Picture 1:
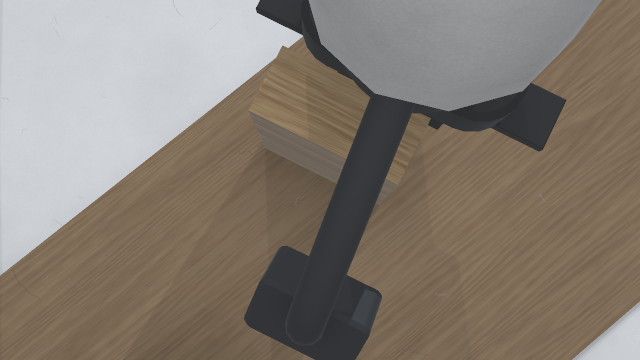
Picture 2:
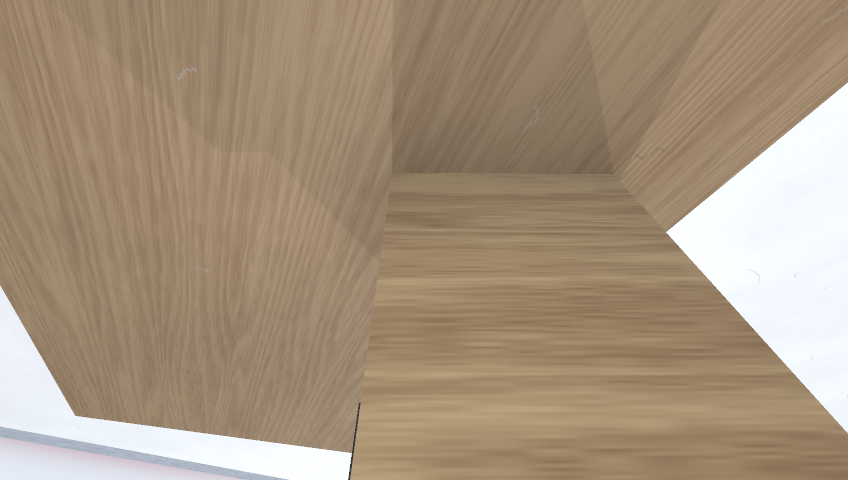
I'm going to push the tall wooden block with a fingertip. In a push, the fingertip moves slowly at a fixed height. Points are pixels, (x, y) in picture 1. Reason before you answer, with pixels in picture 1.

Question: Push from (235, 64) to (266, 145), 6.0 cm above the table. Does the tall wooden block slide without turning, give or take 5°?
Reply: Center of mass: (336, 135)
Looking along the push, its line passes 3.0 cm right of the center of mass.
Pushing on the right turns it counterclockwise.
Answer: No.
